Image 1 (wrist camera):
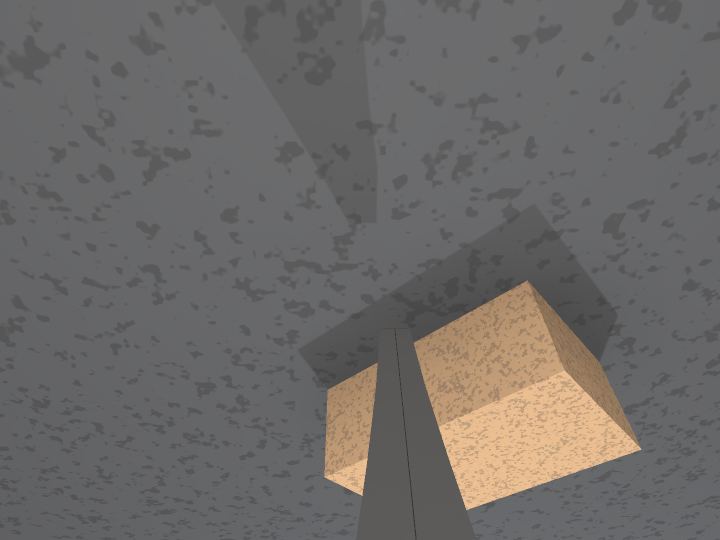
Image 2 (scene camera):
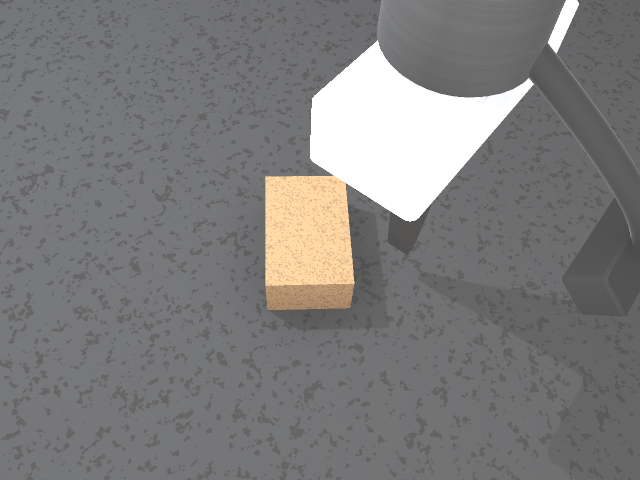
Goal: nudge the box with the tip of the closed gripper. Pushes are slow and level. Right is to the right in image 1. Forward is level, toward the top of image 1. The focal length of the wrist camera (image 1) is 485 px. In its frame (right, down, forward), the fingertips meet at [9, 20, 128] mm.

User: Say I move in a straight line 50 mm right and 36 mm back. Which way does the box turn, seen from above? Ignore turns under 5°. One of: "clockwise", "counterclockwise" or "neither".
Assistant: clockwise
